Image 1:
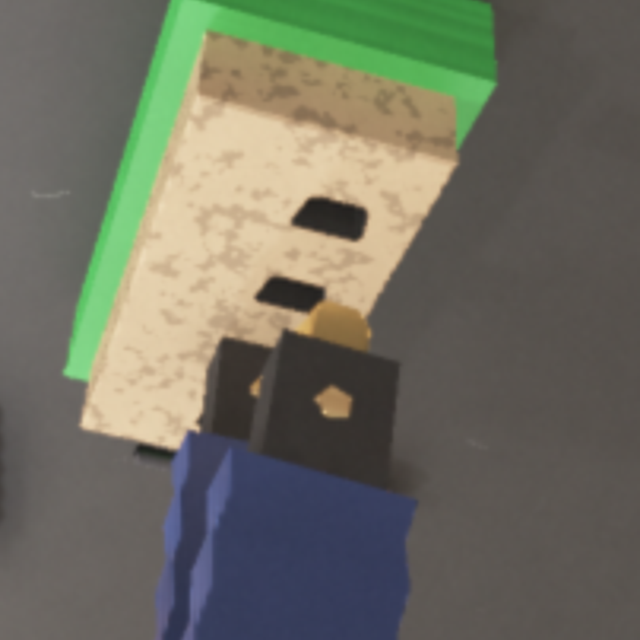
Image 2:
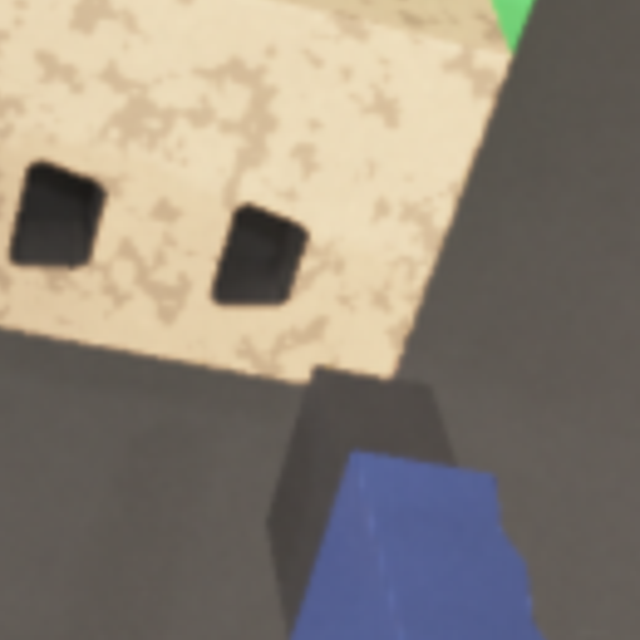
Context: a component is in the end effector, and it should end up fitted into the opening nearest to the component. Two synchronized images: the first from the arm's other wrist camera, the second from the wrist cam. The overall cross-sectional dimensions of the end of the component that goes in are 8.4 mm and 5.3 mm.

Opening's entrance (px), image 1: [332, 218]
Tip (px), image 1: [337, 313]
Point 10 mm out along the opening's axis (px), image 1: [329, 282]
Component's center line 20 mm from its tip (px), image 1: [315, 466]
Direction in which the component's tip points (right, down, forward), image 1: [0.15, -0.75, 0.64]
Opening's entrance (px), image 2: [260, 260]
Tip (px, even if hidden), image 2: [332, 400]
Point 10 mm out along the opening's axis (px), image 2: [271, 332]
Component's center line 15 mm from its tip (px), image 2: [362, 516]
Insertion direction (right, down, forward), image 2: [-0.11, -0.68, 0.72]
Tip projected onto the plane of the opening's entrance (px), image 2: [308, 269]
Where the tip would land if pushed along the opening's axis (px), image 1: [342, 197]
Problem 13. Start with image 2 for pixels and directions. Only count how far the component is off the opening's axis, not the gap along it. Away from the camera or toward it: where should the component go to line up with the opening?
Toward it
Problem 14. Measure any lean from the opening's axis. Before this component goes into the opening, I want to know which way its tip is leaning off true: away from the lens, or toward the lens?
Away from the lens
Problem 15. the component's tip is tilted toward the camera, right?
no
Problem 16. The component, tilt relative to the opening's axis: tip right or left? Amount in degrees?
2° left
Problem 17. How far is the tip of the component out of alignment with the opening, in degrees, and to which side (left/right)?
2 degrees, left
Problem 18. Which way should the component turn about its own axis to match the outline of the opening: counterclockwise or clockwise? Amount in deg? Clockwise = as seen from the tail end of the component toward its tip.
1° clockwise
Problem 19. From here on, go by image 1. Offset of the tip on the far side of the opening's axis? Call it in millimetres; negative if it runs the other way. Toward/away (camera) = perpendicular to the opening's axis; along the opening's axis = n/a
-3.7
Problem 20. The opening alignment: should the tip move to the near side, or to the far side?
Far side
